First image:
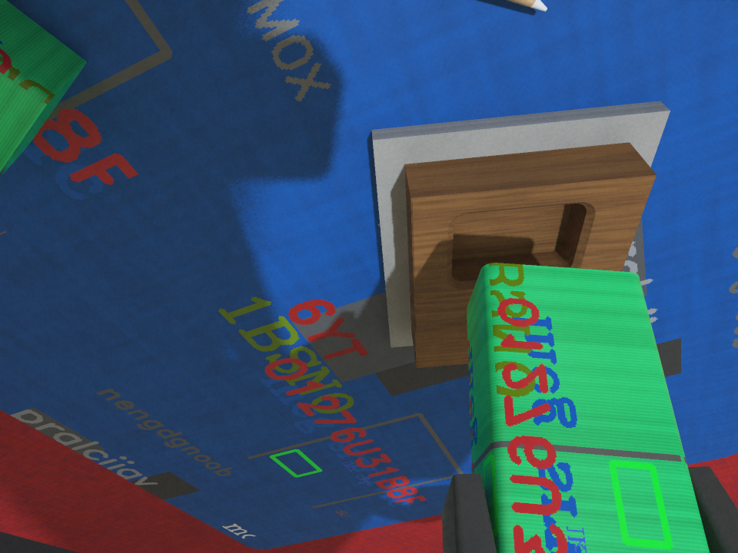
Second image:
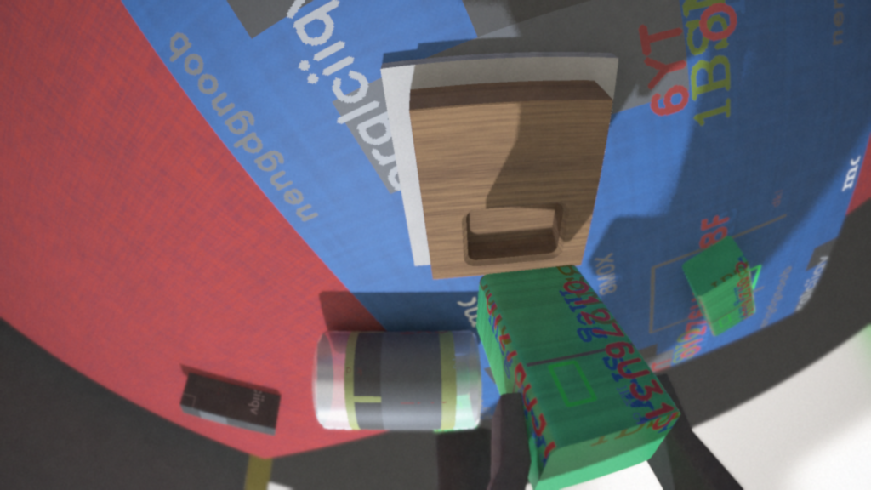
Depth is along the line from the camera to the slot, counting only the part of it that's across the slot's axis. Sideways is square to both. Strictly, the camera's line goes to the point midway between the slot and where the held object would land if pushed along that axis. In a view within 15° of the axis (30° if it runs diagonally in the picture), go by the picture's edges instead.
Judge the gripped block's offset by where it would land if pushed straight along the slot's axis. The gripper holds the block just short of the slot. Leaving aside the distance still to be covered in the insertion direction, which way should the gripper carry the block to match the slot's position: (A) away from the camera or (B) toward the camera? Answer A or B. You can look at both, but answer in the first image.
A

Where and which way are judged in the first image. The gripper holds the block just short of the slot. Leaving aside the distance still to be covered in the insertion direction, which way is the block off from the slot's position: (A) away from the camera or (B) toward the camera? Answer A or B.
B

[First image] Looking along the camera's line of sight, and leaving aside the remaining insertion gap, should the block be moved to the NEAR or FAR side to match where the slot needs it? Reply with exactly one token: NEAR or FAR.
FAR

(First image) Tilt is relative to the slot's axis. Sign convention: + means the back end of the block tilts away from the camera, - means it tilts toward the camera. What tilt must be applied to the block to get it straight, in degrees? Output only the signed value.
-9

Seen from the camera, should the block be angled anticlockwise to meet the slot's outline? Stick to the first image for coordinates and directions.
Yes

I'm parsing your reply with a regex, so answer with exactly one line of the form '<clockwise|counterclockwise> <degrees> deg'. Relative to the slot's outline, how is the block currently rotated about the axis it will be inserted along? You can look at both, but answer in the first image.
clockwise 6 deg

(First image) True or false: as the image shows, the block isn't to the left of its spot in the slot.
True

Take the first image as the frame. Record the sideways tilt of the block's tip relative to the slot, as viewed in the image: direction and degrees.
Right, 12°

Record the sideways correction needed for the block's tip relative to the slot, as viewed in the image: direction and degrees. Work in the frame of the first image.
Left, 12°
